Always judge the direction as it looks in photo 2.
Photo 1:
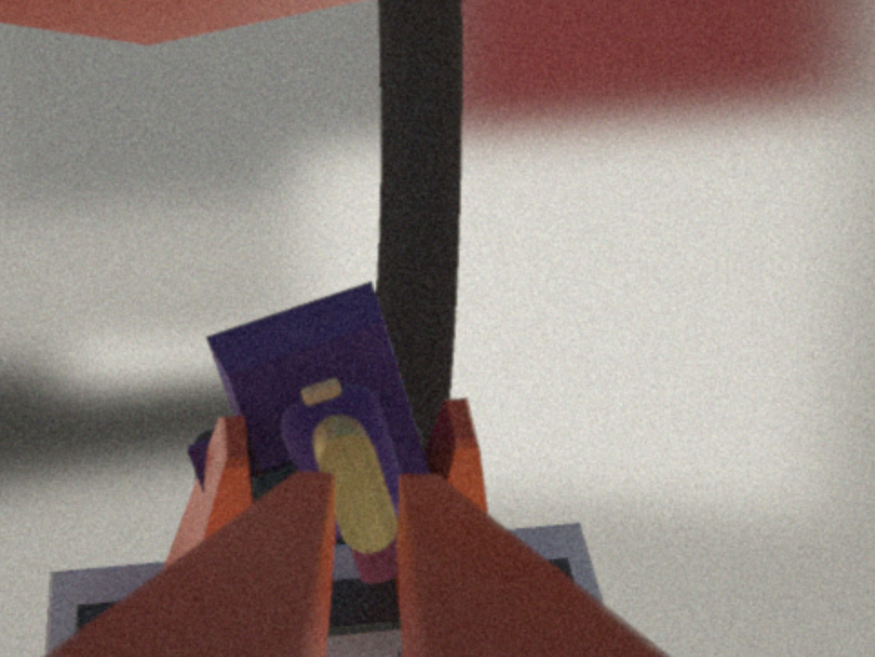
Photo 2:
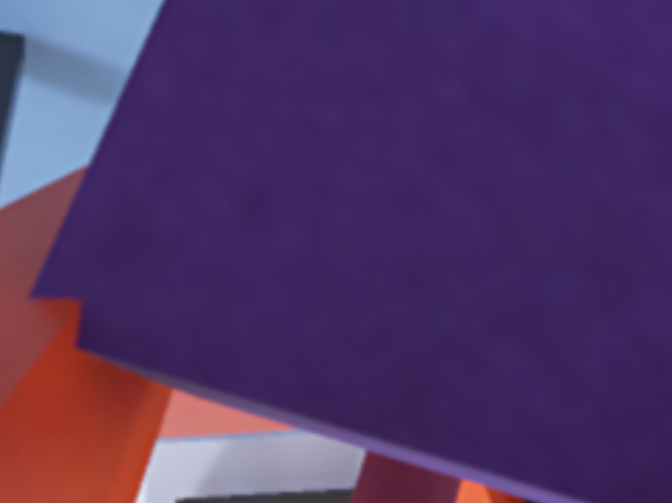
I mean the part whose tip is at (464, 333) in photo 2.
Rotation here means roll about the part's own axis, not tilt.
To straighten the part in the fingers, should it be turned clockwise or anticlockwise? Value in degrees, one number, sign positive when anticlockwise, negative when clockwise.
+15
